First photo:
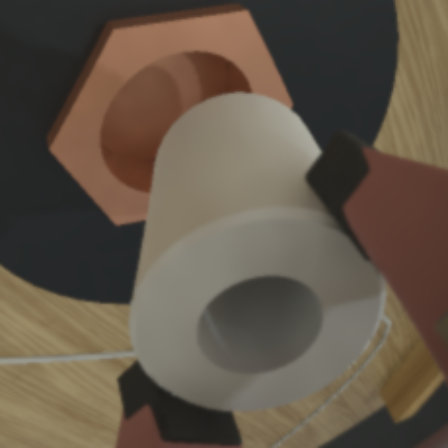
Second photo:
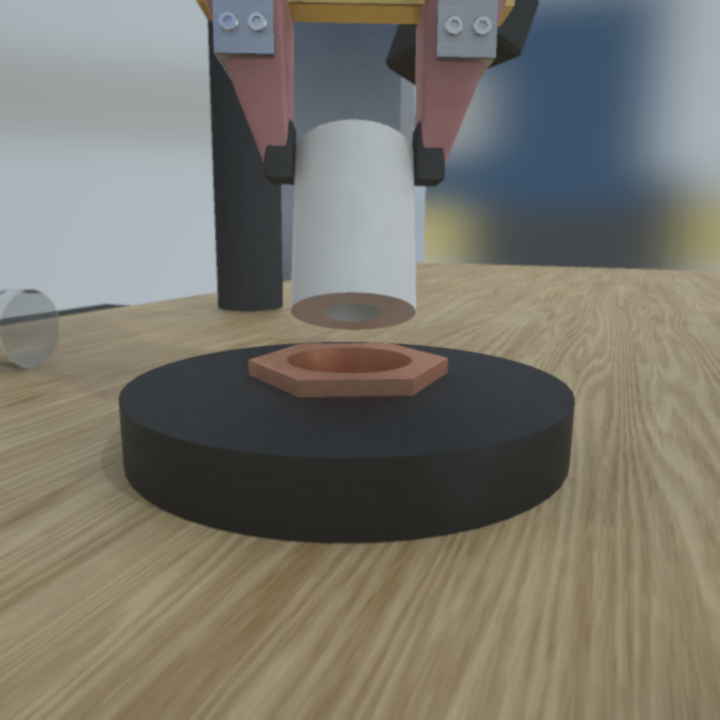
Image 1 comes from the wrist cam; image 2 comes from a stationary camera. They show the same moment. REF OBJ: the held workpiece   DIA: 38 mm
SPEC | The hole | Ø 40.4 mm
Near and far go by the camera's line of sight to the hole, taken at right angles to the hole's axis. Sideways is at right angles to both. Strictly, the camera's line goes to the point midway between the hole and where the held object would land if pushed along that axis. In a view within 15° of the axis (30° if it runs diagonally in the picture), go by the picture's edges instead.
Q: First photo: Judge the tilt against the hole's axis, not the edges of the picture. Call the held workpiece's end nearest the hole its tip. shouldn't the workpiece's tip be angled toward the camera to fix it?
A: yes
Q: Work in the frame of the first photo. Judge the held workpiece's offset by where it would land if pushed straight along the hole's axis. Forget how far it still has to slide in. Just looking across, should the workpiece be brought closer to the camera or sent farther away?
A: closer
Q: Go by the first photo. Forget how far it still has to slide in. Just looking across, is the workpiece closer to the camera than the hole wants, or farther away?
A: farther away
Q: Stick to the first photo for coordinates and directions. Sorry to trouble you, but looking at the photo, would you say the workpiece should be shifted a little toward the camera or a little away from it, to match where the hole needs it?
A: toward
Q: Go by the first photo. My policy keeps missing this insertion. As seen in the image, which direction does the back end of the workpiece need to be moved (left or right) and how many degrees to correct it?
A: Right, 10 degrees
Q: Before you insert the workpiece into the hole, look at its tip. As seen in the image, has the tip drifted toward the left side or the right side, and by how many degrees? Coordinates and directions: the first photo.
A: The right side, 10 degrees
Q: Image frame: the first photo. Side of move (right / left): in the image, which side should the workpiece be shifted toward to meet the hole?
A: Left
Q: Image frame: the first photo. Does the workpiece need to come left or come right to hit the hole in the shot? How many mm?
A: Left, 4.8 mm
